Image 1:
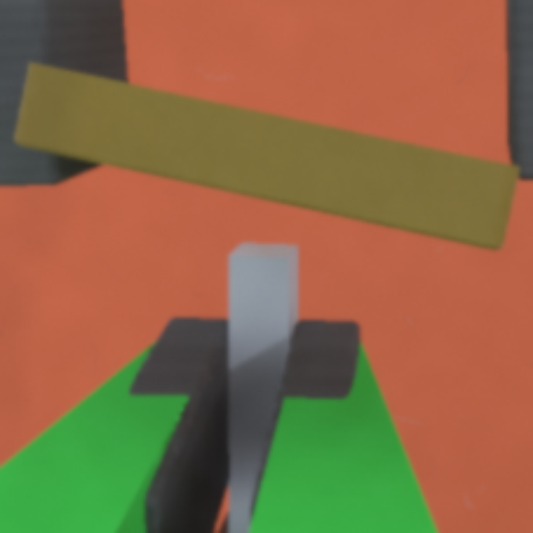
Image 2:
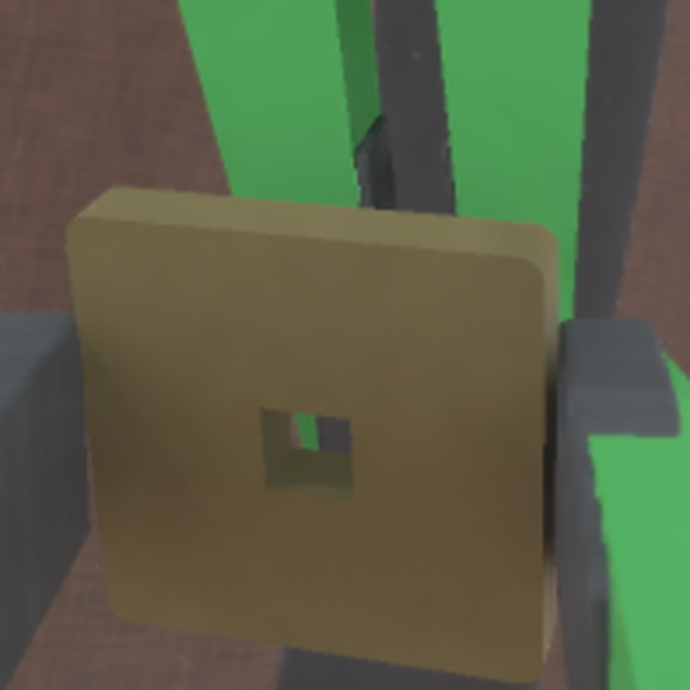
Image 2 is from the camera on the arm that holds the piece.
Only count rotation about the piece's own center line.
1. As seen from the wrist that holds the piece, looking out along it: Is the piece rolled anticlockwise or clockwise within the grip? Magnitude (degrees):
Anticlockwise, 1 deg
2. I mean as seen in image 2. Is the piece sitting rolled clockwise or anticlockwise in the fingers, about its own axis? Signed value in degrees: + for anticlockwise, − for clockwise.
1
